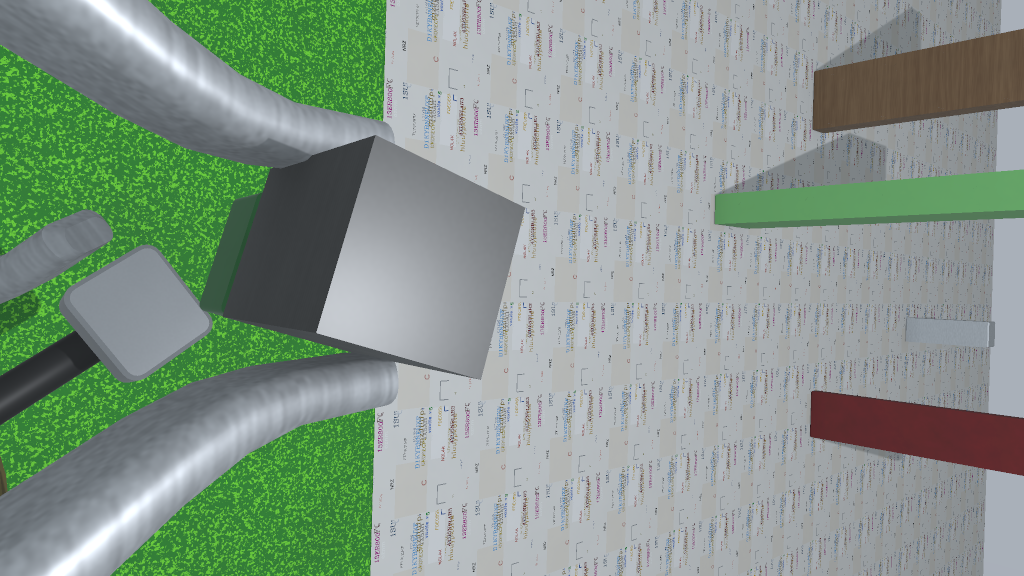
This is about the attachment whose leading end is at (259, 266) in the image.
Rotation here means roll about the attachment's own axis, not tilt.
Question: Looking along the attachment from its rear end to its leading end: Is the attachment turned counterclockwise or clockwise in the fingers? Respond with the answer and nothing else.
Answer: Clockwise
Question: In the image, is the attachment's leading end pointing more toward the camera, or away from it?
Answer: Away
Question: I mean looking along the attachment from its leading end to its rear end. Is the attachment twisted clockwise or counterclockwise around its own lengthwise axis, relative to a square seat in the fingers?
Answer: Counterclockwise
